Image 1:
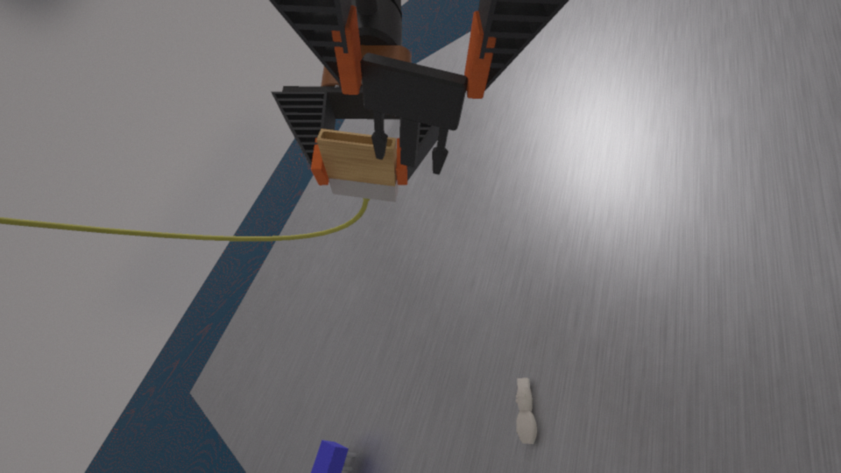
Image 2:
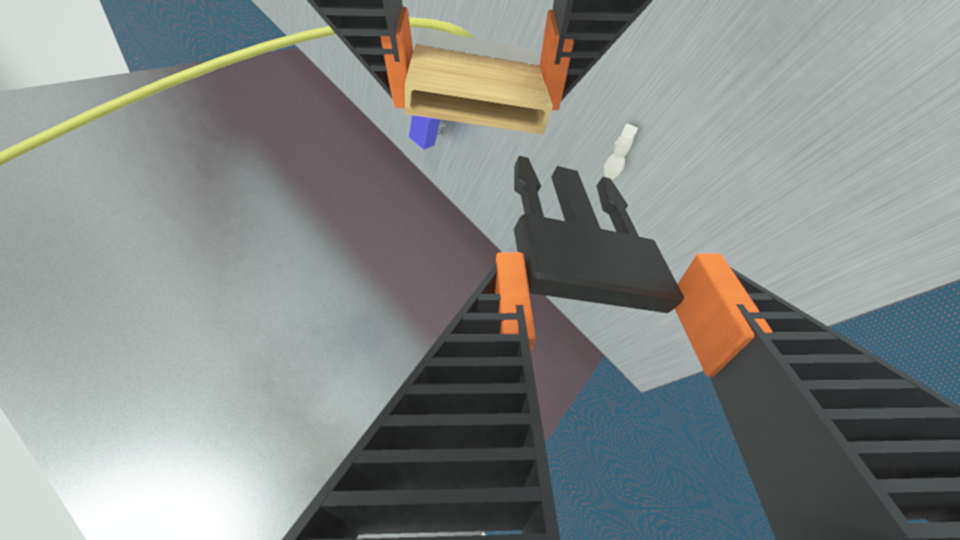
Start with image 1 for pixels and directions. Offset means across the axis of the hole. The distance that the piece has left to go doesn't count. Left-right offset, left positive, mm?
-25 mm
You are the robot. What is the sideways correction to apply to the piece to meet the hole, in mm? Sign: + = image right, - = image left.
-25 mm
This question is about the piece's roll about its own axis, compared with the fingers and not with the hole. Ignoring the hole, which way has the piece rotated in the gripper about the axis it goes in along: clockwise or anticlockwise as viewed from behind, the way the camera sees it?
clockwise
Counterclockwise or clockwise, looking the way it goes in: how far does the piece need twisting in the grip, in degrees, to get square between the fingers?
counterclockwise, 16 degrees
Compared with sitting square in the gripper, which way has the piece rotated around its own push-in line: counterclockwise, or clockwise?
It has rotated clockwise, by 16 degrees.
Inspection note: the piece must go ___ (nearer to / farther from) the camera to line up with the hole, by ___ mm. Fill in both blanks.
Farther from, 22 mm
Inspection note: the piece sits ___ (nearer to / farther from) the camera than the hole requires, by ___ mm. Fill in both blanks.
Nearer to, 22 mm
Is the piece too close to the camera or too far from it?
Too close
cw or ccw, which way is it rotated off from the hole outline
cw
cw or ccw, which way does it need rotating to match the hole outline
ccw
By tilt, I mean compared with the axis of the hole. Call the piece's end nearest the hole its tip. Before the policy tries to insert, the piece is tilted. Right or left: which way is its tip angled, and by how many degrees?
Left, 2 degrees
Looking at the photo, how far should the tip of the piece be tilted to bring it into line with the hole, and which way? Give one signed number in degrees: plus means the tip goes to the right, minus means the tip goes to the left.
2°
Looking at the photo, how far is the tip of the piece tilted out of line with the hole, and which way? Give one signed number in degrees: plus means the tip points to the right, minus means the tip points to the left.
-2°
